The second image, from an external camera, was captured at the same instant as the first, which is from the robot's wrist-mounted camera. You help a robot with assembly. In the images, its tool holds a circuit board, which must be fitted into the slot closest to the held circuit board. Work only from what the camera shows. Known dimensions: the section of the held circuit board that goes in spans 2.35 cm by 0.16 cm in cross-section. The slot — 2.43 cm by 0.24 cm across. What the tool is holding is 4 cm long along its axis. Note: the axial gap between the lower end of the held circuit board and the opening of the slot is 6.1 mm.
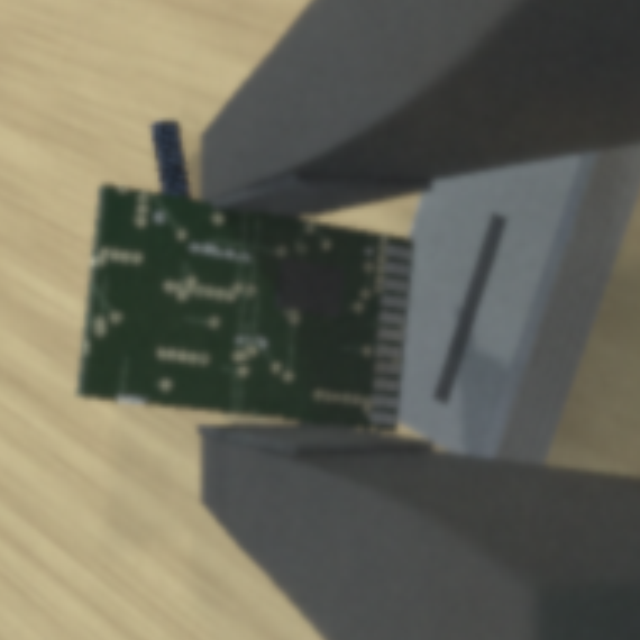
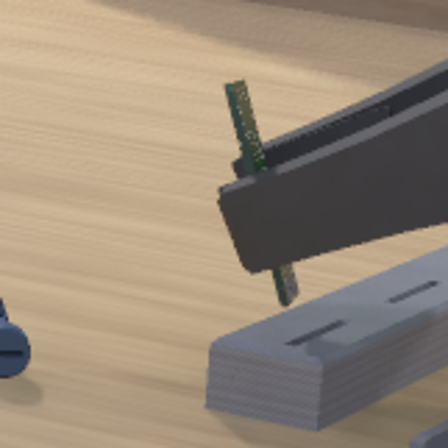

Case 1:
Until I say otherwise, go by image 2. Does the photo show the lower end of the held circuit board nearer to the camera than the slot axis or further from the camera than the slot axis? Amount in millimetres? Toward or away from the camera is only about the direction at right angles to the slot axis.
Nearer, 2.7 mm
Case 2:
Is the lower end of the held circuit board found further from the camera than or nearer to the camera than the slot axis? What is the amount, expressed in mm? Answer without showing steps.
Nearer, 2.7 mm
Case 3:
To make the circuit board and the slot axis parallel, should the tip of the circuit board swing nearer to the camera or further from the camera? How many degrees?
Further, 8 degrees
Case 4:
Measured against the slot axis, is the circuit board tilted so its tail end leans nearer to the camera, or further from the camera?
Further
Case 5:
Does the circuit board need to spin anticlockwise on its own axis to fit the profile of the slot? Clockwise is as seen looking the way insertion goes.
No
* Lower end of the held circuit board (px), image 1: (403, 335)
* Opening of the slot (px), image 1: (469, 310)
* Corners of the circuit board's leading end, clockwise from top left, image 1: (408, 239), (415, 238), (397, 432), (390, 431)
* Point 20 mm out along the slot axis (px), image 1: (363, 308)
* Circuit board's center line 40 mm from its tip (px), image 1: (90, 290)
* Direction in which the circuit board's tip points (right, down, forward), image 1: [0.90, 0.12, 0.41]
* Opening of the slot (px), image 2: (317, 332)
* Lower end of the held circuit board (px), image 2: (290, 300)
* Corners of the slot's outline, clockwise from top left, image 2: (283, 343), (339, 319), (351, 322), (295, 346)
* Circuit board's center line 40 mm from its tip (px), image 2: (234, 82)
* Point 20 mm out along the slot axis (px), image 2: (327, 225)
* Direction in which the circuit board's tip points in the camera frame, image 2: [0.24, 0.95, 0.19]
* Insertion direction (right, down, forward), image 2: [-0.10, 0.94, 0.32]
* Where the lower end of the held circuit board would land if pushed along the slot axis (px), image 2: (287, 333)
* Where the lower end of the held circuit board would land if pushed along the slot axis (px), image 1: (433, 335)
